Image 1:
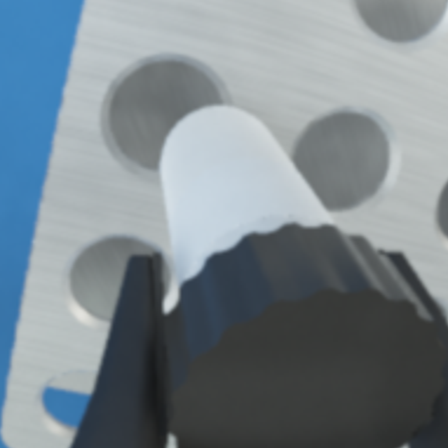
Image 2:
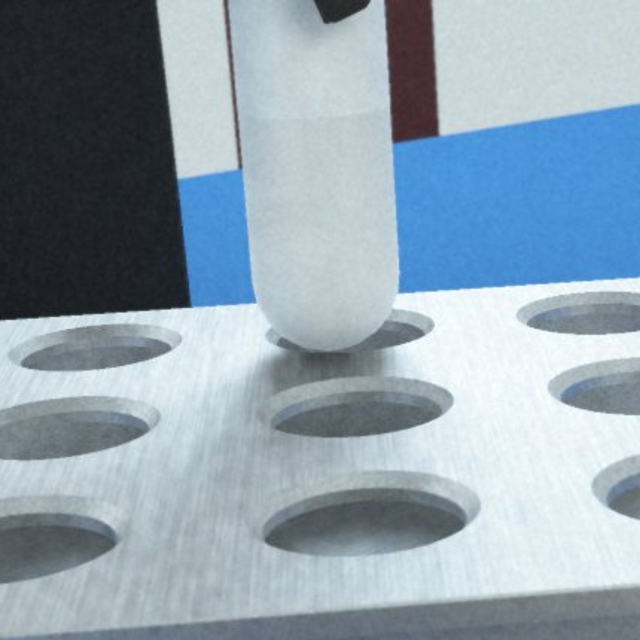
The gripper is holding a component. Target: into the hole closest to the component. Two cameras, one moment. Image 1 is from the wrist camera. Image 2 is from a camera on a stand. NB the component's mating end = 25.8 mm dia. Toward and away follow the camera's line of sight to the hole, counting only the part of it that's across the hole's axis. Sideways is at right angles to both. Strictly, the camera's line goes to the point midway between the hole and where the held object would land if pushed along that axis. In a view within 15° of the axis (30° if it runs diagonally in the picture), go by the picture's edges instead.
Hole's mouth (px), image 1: (167, 120)
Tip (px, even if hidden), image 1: (212, 146)
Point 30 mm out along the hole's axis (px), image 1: (179, 168)
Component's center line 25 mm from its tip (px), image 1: (229, 188)
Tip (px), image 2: (330, 347)
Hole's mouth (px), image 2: (350, 329)
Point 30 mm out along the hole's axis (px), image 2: (338, 167)
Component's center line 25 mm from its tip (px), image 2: (321, 208)
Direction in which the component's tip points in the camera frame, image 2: [0.04, 0.95, 0.31]
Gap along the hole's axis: 0.2 mm
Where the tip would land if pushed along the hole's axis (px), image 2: (331, 348)
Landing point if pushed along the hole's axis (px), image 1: (212, 146)
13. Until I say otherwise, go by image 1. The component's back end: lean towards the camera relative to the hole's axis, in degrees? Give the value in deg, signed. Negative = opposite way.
1
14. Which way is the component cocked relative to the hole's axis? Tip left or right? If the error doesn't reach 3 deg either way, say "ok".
ok
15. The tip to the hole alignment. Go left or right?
Left
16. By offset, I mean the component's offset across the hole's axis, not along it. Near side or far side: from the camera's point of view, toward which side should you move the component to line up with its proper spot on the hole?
Near side
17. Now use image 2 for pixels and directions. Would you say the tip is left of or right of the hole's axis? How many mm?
3.7 mm left
